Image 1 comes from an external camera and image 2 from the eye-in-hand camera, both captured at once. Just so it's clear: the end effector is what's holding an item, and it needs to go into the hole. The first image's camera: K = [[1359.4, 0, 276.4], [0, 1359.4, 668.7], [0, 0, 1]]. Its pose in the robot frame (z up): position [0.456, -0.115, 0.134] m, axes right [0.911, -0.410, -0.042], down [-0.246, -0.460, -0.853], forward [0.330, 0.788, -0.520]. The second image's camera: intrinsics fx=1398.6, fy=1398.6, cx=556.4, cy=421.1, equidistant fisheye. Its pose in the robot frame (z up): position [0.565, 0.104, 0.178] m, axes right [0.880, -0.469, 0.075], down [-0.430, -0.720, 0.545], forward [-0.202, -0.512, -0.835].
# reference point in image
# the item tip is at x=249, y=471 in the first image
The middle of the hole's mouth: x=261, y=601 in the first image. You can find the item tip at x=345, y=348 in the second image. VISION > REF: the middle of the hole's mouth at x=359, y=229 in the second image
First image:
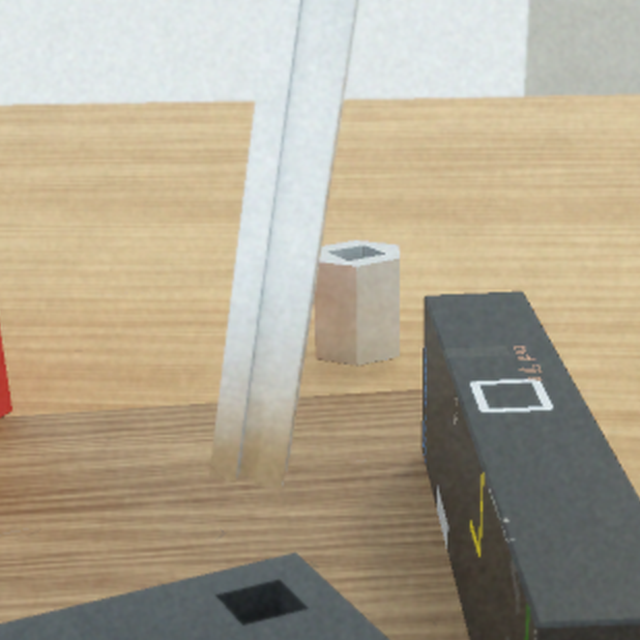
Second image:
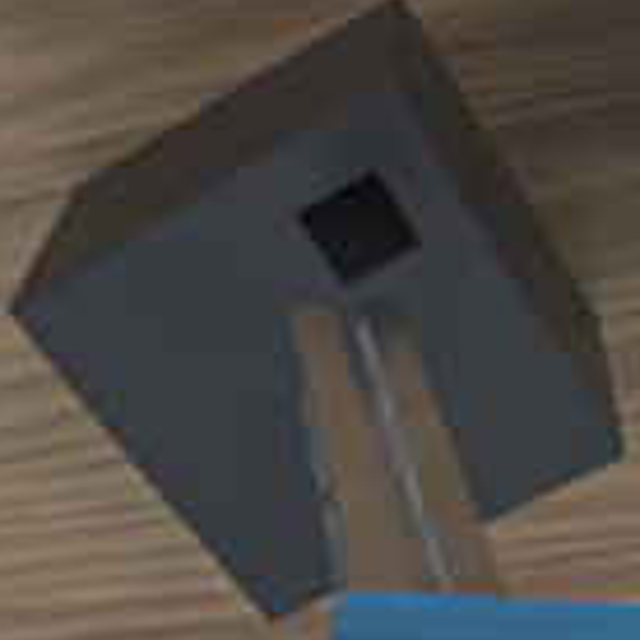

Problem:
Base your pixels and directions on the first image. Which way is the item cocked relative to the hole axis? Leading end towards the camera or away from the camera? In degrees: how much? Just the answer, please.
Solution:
towards, 3°
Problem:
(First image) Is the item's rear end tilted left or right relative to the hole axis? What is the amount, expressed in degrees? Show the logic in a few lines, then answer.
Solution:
Leading end at x=249, y=471
50 mm back along its center line: x=302, y=88
If it were straight, that would be at x=227, y=87
The difference has a component of 75.3 px right
At about 8.21 px/mm, that's 75.3 / 8.21 = 9.2 mm
Its rear end leans asin(9.2 / 50) = 11° that way, so its leading end points left
So: right, 11°
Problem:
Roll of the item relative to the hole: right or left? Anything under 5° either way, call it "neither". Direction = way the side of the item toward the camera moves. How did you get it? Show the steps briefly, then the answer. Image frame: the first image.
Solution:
Across its leading end, its midline runs from x=214, y=465 to x=284, y=477
Matched to the hole, that would run from x=216, y=472 to x=281, y=470
So it's rolled about 31° left
So: left
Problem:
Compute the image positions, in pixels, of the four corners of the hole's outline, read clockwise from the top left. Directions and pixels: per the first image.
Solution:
x=215, y=595, x=279, y=579, x=309, y=608, x=242, y=625
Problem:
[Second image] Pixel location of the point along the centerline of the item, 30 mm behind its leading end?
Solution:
x=391, y=508
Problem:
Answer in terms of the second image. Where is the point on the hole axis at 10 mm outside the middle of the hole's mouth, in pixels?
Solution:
x=354, y=269
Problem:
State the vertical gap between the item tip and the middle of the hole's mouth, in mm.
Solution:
22.1 mm
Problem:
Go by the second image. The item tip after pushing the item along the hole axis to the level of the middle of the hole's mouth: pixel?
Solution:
x=356, y=250
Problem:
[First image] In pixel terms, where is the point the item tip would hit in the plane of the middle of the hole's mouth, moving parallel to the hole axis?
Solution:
x=257, y=610
